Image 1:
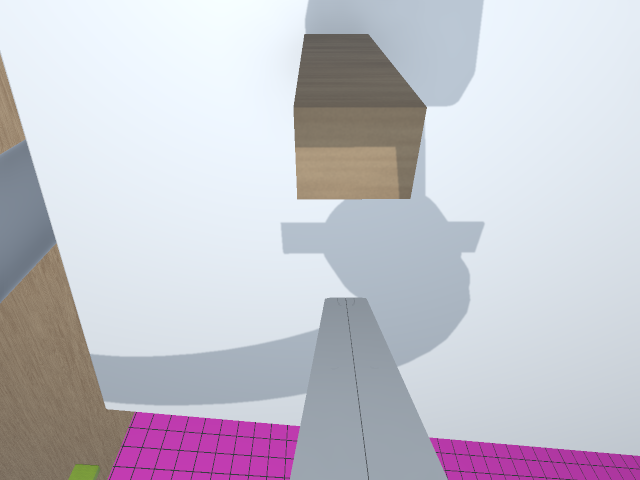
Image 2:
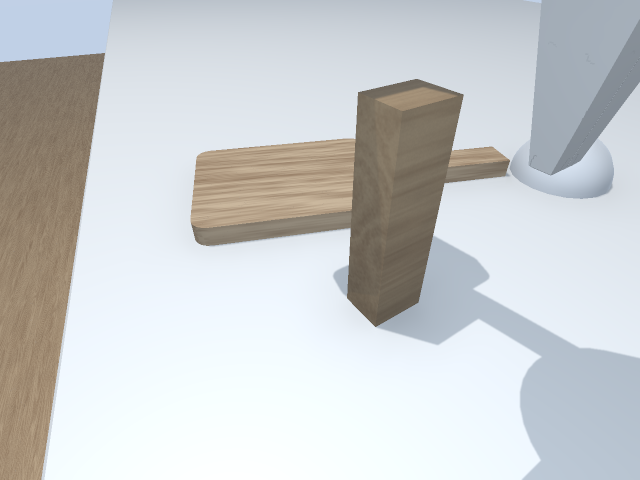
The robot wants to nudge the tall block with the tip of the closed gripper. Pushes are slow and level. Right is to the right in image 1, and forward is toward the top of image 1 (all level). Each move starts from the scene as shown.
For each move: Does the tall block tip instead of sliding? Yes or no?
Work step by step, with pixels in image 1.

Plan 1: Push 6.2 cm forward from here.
Center of mass: [342, 93]
Path: [345, 302] to [356, 125]
The push is 10.3 cm up, and the edge of the base is 1.2 cm past the center of mass.
Tipping takes table friction over about 0.1, and most tables have more.
Answer: Yes

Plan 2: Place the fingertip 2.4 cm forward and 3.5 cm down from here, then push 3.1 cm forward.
Center of mass: [342, 93]
Path: [341, 192] to [345, 110]
The push is 6.8 cm up, and the edge of the base is 1.2 cm past the center of mass.
Tipping takes table friction over about 0.2, and most tables have more.
Answer: Yes
